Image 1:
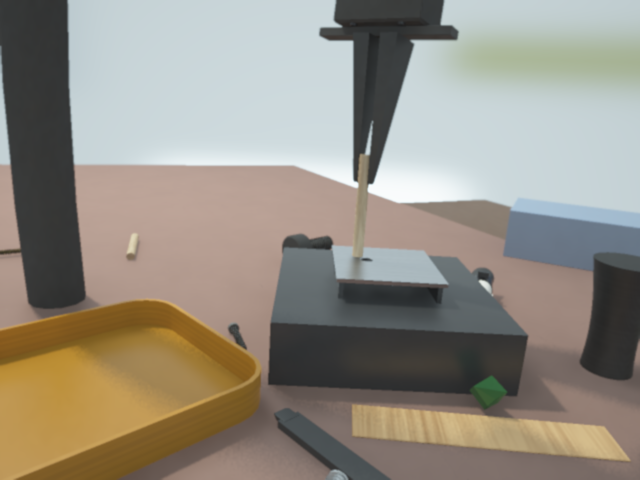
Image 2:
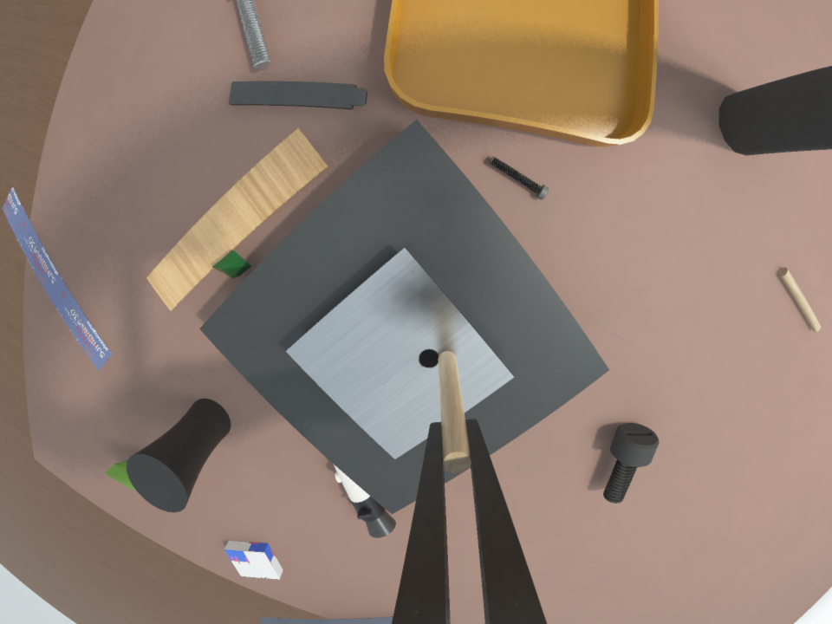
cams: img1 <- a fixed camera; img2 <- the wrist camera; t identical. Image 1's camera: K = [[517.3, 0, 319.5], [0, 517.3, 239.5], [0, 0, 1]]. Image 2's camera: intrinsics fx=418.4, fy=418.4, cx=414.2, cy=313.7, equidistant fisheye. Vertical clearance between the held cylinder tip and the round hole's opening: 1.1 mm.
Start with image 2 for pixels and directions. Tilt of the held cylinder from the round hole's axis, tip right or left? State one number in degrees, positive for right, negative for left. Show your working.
Tip at [447, 359]
50 mm back along its center line: [453, 421]
If it were straight, that would be at [452, 421]
The difference has a component of 0.9 px right
At about 3.12 px/mm, that's 0.9 / 3.12 = 0.3 mm
Its back end leans asin(0.3 / 50) = 0° that way
Answer: 0
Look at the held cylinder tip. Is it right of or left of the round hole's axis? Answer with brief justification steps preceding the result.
Tip at [447, 359], round hole at [429, 359]
Gap along the axis ≈ 1.1 mm
Pushed straight in, it lands at [447, 358]
Its miss has a component of 18.1 px right
Scale that way ≈ 2.32 px/mm
Offset = 18.1 / 2.32 = 7.8 mm
Answer: Right
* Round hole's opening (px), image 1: [366, 259]
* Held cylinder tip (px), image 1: [357, 255]
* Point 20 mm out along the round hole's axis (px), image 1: [369, 232]
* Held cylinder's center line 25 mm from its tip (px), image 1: [360, 221]
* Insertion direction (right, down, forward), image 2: [0.04, -0.30, 0.95]
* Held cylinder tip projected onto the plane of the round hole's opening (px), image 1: [357, 257]
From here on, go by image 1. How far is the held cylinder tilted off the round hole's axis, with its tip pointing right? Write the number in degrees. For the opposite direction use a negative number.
0
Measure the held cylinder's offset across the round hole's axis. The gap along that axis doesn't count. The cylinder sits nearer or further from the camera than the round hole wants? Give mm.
Further, 4.0 mm.
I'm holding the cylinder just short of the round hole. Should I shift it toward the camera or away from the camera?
I should shift it toward the camera.
